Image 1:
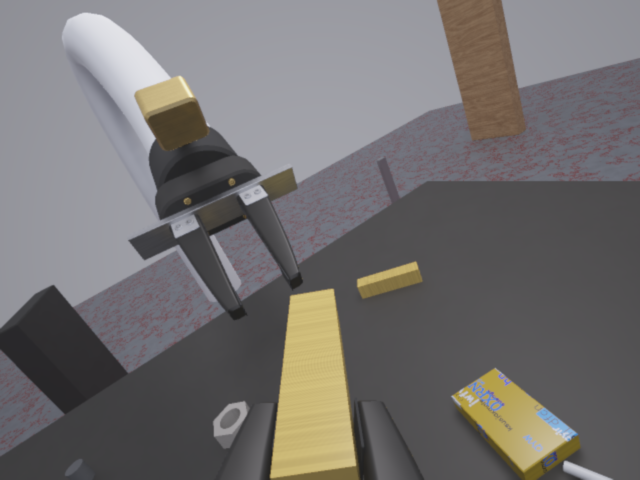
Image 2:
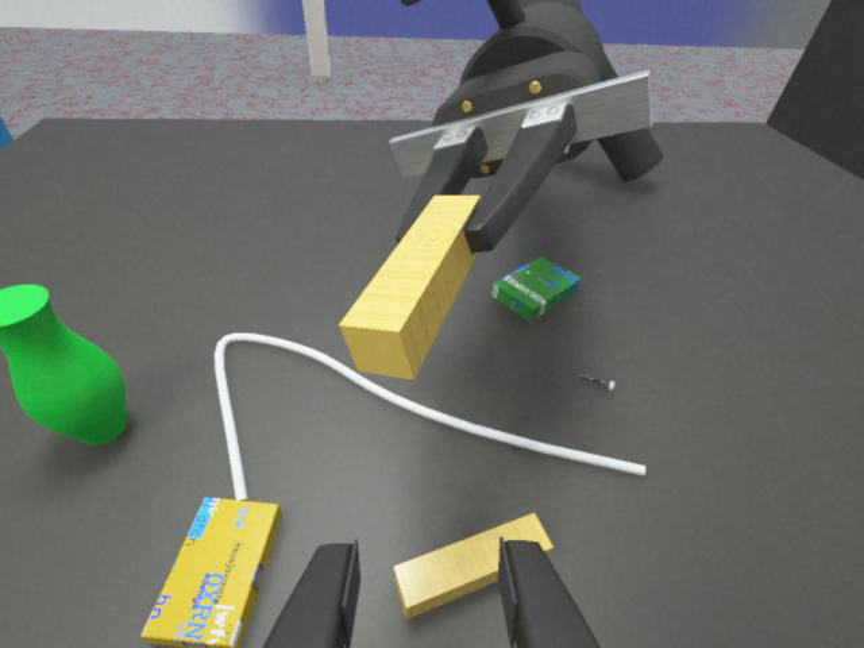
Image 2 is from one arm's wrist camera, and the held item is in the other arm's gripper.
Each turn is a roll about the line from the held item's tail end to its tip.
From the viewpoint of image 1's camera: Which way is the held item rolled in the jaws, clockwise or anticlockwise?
anticlockwise
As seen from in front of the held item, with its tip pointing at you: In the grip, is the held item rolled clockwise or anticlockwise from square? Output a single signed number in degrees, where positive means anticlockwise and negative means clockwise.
-9
